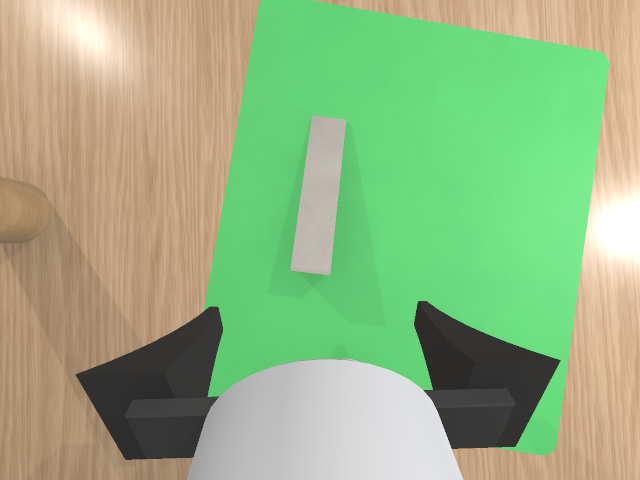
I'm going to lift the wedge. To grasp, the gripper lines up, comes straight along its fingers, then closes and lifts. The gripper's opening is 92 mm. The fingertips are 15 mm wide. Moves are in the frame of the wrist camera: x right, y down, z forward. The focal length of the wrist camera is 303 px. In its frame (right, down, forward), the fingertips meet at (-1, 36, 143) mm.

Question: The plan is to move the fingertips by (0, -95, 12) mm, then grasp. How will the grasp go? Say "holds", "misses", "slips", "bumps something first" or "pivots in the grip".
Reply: misses

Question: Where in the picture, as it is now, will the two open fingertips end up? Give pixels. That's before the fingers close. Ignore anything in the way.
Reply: (229, 124) and (409, 121)

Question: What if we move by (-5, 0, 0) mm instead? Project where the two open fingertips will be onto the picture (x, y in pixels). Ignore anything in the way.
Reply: (209, 317) and (404, 312)
